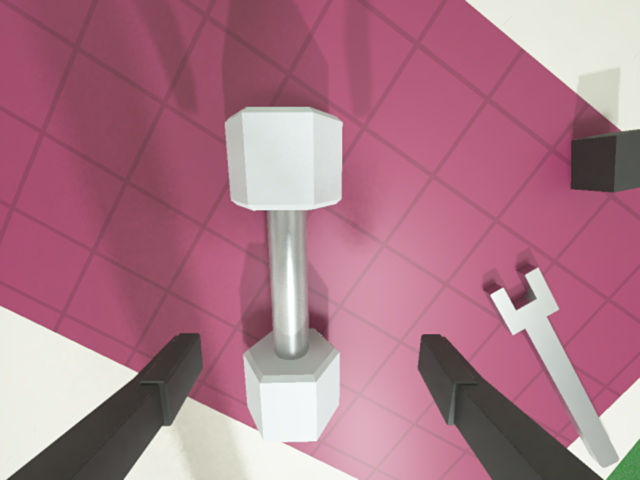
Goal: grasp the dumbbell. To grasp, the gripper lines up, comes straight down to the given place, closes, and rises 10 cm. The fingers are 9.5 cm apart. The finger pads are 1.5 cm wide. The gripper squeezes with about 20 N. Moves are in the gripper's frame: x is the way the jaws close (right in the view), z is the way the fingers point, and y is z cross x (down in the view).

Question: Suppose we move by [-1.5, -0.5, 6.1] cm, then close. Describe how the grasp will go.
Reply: It slips out of the fingers as they lift.

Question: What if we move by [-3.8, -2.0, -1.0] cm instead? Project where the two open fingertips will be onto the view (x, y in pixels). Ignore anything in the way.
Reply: [87, 320] and [337, 321]

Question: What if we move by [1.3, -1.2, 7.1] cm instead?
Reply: [261, 269] and [402, 271]

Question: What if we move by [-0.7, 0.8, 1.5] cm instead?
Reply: [199, 346] and [392, 347]

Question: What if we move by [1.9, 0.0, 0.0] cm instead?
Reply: [245, 351] and [460, 352]

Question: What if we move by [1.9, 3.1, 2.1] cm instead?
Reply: [257, 379] and [434, 379]

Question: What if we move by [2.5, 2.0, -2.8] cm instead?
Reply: [248, 449] and [509, 447]

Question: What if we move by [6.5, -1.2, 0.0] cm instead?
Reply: [352, 326] and [568, 327]
